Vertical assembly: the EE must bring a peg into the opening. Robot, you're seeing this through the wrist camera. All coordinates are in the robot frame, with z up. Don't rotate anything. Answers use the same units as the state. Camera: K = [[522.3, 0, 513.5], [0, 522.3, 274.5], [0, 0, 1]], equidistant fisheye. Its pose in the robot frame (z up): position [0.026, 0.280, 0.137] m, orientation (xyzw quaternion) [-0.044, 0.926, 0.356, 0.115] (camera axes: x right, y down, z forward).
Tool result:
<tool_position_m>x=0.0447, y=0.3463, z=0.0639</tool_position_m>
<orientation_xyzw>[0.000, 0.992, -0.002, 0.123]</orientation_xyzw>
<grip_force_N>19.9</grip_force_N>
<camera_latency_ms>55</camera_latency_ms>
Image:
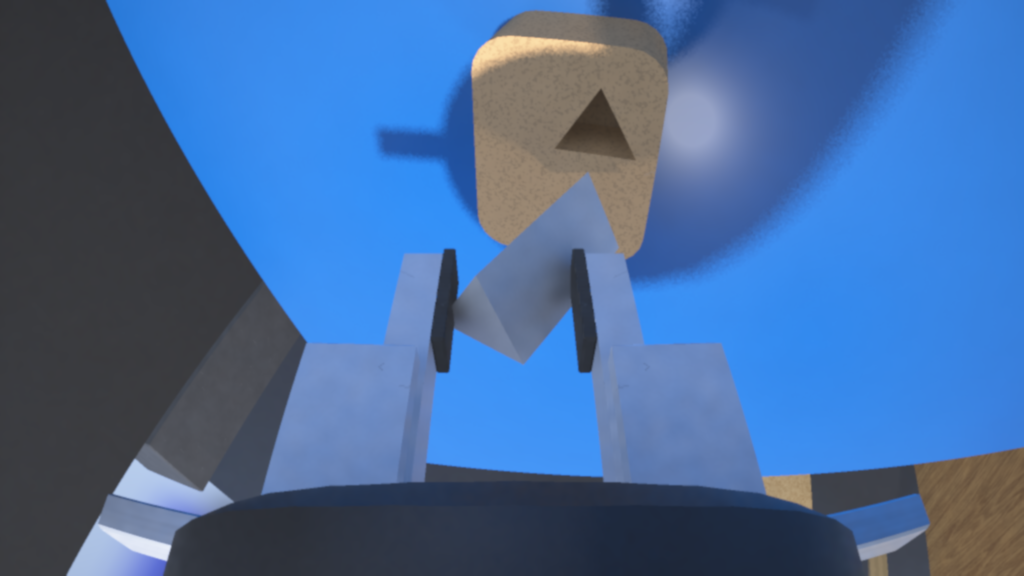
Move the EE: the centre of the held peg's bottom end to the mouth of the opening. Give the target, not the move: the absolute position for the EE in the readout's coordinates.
x=0.0447, y=0.3339, z=0.0482

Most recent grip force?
19.9 N
